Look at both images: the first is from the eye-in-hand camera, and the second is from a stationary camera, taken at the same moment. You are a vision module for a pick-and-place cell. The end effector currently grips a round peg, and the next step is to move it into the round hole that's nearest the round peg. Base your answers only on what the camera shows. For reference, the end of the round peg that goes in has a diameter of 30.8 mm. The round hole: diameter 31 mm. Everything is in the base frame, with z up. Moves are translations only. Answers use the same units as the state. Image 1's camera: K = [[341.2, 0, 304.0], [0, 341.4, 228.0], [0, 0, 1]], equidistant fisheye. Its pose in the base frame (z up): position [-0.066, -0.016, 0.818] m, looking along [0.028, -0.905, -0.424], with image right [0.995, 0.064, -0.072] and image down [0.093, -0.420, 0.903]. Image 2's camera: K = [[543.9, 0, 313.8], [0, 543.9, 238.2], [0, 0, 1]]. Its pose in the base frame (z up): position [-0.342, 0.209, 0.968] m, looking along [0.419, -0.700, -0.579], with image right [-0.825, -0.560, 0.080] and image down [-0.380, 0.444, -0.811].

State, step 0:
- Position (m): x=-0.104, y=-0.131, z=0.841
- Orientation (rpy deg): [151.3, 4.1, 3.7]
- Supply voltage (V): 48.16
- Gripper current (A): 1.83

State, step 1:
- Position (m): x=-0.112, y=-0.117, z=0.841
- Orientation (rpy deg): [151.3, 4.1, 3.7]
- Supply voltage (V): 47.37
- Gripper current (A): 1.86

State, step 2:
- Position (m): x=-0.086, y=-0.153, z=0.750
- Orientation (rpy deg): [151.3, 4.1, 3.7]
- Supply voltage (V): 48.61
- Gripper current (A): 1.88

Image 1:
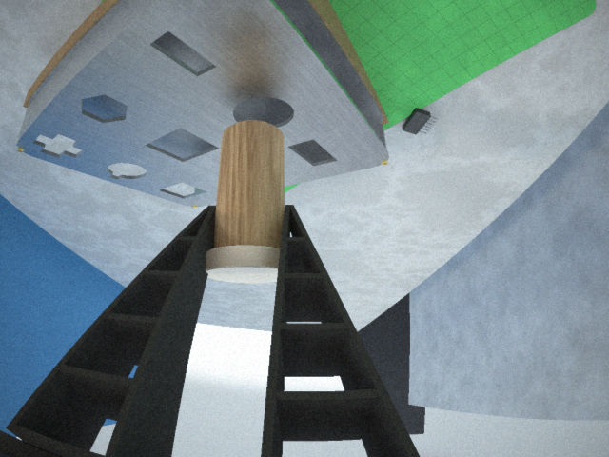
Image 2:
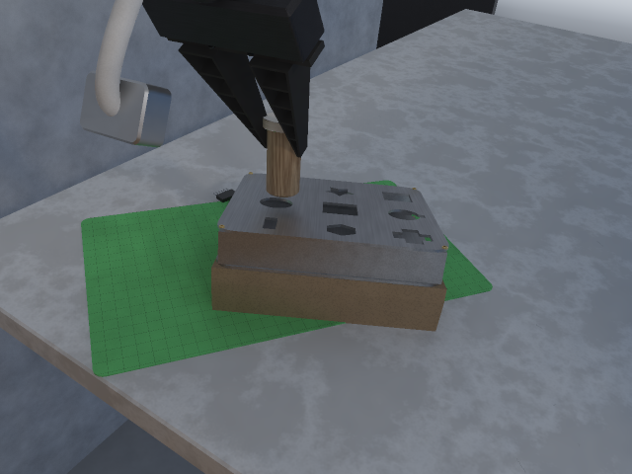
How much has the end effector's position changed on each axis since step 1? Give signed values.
x=0.026, y=-0.036, z=-0.091
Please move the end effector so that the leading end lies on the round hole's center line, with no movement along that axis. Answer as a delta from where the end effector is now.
x=0.005, y=0.002, z=0.000
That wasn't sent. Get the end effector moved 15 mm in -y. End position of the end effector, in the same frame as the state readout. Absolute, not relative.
x=-0.086, y=-0.168, z=0.750
